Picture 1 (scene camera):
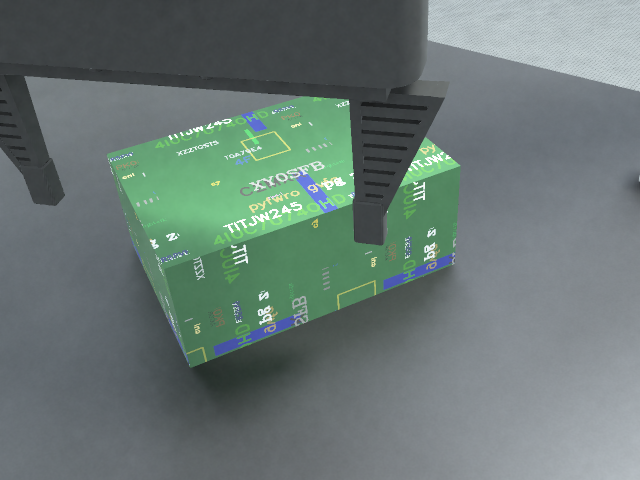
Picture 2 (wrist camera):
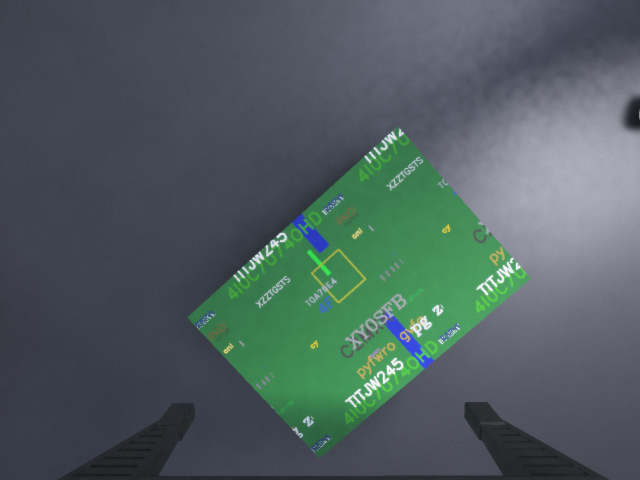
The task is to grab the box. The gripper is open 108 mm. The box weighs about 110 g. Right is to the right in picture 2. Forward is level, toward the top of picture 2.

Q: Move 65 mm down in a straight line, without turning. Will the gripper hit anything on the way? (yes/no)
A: yes
